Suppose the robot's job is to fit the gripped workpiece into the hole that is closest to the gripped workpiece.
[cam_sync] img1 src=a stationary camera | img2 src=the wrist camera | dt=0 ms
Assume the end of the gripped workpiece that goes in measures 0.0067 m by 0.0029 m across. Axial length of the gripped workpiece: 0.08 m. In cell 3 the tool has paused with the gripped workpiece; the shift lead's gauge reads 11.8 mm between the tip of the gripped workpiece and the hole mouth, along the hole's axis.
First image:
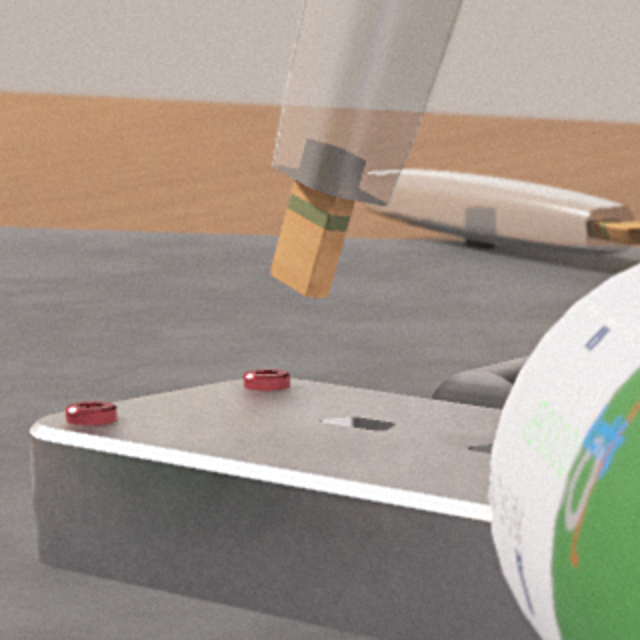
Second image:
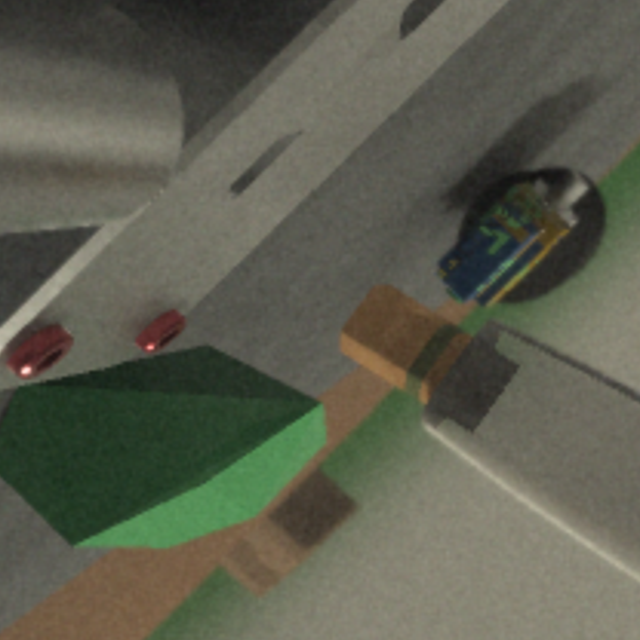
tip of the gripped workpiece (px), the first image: (301, 287)
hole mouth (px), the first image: (362, 423)
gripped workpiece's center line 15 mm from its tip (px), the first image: (349, 117)
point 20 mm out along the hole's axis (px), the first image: (358, 190)
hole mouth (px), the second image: (261, 164)
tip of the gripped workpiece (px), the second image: (361, 312)
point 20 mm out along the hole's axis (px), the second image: (466, 360)
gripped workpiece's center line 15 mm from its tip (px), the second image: (526, 415)
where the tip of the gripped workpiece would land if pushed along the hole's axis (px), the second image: (241, 199)
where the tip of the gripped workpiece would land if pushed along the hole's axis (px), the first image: (305, 423)

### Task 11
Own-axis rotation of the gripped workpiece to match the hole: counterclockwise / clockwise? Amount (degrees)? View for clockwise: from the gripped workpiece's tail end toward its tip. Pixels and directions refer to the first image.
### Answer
17° counterclockwise

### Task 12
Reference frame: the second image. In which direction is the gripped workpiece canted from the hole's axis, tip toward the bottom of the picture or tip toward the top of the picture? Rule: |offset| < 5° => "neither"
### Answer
down

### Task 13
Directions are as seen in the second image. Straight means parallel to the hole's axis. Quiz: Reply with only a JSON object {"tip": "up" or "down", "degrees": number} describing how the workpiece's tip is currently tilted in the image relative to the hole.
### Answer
{"tip": "down", "degrees": 12}

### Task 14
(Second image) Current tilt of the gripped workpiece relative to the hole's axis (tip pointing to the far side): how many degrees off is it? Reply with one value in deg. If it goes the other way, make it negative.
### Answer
12

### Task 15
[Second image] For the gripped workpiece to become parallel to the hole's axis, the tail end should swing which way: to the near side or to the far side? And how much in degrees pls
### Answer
12° to the far side
